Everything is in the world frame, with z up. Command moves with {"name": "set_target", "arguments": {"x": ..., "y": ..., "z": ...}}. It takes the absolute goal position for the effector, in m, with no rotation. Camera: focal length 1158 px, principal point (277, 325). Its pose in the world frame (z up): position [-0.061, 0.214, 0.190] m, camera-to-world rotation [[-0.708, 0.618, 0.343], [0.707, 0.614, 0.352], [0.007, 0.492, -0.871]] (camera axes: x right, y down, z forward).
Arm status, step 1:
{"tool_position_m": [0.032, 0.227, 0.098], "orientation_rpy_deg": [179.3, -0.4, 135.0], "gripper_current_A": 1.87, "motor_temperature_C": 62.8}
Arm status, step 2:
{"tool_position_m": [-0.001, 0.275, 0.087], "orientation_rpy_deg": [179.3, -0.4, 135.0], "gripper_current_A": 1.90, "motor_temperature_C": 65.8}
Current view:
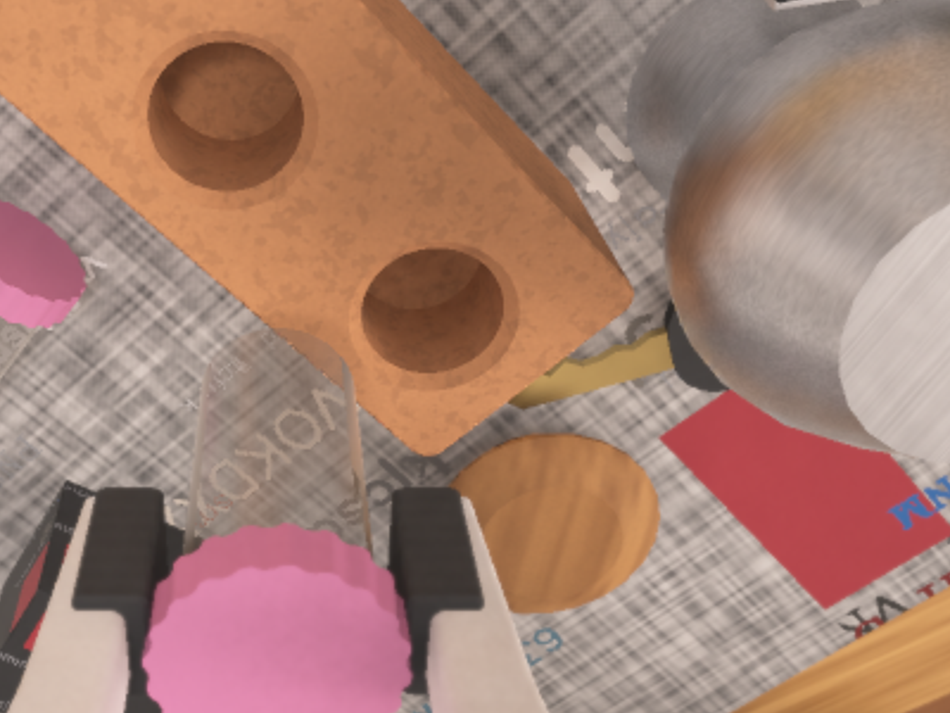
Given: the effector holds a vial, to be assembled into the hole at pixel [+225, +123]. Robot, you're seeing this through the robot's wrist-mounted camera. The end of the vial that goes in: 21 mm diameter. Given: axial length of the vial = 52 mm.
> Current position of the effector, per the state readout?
[-0.001, 0.275, 0.087]

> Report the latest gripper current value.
1.90 A

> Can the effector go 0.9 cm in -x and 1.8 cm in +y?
{"name": "set_target", "arguments": {"x": -0.010, "y": 0.293, "z": 0.087}}

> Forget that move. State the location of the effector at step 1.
[0.032, 0.227, 0.098]

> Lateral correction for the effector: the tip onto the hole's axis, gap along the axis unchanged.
{"name": "set_target", "arguments": {"x": -0.019, "y": 0.247, "z": 0.087}}
